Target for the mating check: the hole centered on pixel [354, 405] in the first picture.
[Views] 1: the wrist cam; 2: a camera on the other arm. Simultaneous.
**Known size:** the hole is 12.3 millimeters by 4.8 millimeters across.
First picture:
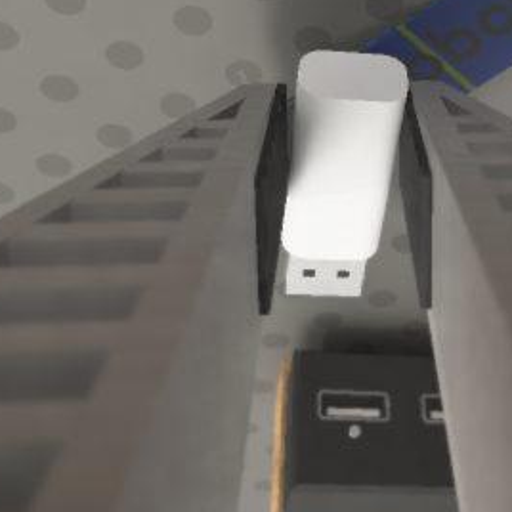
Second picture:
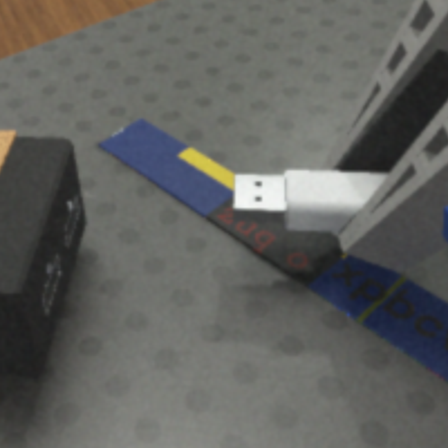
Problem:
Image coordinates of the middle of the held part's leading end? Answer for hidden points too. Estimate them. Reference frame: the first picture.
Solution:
(322, 284)

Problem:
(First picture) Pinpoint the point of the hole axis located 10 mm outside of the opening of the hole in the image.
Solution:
(362, 377)

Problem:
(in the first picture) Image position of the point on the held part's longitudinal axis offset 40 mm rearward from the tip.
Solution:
(349, 102)

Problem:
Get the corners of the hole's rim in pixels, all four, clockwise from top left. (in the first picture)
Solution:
(321, 392), (385, 395), (386, 418), (321, 416)

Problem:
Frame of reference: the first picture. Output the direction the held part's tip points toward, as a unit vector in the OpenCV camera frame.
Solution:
[-0.16, 0.75, 0.64]

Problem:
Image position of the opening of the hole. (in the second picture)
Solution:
(72, 220)

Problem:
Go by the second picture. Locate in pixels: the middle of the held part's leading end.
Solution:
(233, 197)

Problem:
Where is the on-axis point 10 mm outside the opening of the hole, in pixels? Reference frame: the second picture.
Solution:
(112, 223)

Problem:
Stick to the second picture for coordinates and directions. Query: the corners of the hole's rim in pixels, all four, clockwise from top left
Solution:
(76, 196), (78, 210), (67, 246), (64, 232)

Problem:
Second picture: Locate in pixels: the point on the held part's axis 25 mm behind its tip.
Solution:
(341, 201)

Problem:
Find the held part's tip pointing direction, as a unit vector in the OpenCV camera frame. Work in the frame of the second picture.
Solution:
[-0.99, -0.03, 0.17]

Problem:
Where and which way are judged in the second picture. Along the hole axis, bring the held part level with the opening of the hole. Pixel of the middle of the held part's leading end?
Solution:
(81, 189)

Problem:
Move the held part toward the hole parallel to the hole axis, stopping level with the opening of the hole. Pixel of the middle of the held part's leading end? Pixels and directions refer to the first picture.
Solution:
(296, 405)

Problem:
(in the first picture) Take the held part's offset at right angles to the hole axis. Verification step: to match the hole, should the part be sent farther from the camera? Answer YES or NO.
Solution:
YES

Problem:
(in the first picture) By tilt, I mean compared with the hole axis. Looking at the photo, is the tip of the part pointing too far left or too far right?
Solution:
It's pointing too far right.

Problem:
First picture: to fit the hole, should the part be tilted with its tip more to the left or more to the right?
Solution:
left

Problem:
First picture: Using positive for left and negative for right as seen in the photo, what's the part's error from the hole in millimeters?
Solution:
+10.3 mm

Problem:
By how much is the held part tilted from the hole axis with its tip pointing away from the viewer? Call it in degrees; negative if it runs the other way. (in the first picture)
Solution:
-1
